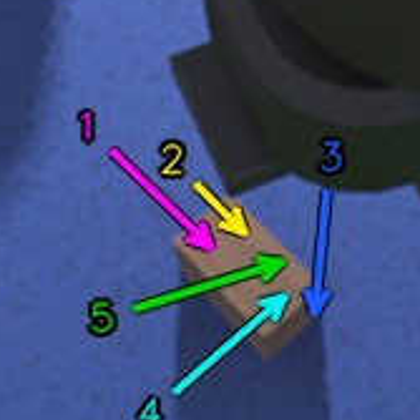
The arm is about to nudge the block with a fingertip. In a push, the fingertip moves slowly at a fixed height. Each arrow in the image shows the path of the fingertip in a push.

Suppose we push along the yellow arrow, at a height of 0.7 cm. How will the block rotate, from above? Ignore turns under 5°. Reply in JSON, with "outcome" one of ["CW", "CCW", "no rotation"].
{"outcome": "CW"}
